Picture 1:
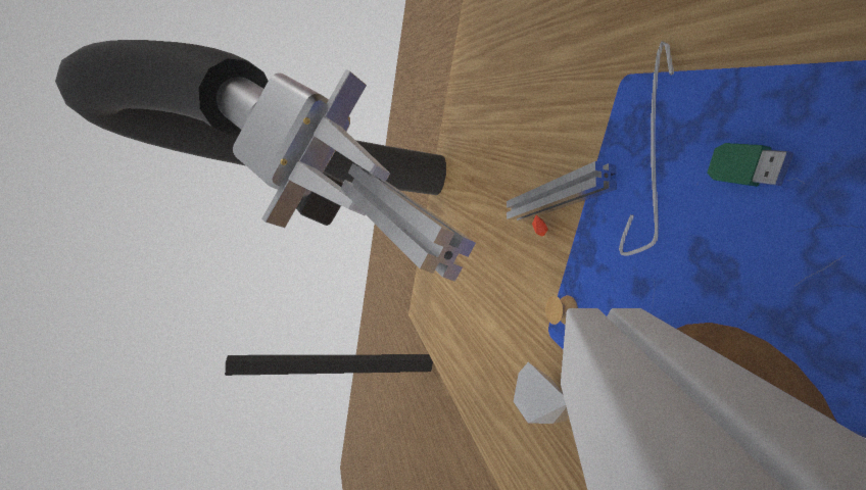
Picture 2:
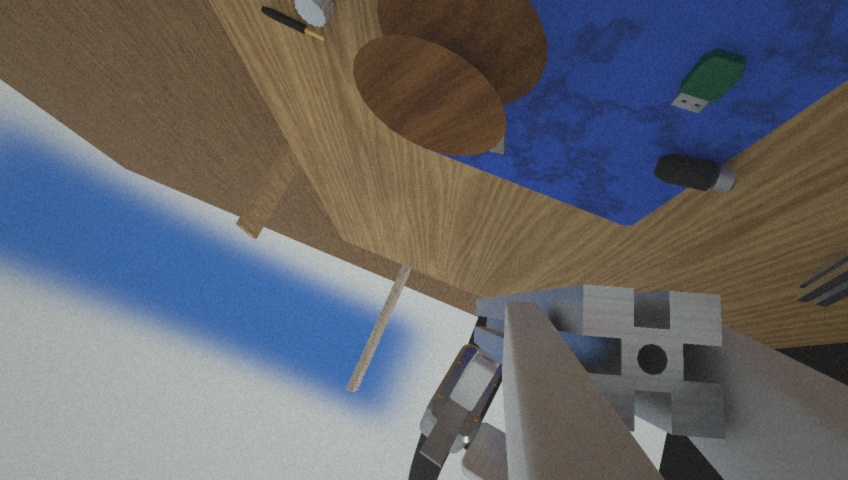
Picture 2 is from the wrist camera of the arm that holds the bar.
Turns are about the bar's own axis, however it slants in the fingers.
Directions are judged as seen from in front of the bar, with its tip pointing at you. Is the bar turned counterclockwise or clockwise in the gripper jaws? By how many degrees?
Counterclockwise, 4°
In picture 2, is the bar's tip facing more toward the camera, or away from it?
Away
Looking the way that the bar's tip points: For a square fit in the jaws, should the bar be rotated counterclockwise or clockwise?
Counterclockwise
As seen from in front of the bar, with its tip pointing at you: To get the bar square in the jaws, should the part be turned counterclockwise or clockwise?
Clockwise
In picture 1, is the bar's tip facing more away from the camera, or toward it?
Toward
